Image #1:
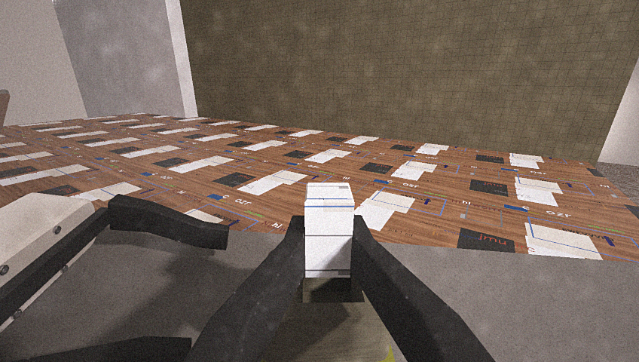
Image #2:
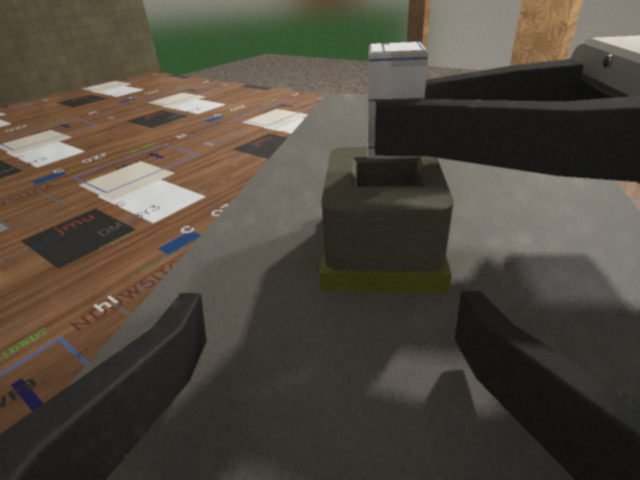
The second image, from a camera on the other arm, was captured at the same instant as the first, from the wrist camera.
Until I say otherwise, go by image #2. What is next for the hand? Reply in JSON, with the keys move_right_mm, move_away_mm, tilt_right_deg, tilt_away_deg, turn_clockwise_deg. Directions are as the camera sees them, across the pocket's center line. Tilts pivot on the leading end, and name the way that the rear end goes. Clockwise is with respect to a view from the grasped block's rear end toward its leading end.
{"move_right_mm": -1.4, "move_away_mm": 1.3, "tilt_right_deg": 0, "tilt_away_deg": 0, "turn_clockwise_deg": 0}

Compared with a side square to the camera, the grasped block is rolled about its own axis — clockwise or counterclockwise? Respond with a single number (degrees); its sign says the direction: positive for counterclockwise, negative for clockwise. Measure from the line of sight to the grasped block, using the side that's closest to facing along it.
4
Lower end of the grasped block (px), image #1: (326, 264)
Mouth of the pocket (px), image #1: (329, 278)
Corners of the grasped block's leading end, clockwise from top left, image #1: (308, 252), (343, 252), (347, 277), (307, 277)
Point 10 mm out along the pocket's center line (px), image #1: (329, 263)
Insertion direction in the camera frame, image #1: [0.00, 0.93, 0.36]
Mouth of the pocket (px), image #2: (387, 170)
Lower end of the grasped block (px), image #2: (391, 150)
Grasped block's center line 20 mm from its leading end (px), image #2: (394, 103)
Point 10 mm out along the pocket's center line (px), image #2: (388, 149)
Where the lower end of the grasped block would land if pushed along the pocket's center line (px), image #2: (390, 171)
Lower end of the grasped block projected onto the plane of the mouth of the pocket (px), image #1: (326, 280)

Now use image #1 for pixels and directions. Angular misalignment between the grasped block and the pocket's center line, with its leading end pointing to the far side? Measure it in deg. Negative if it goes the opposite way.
0
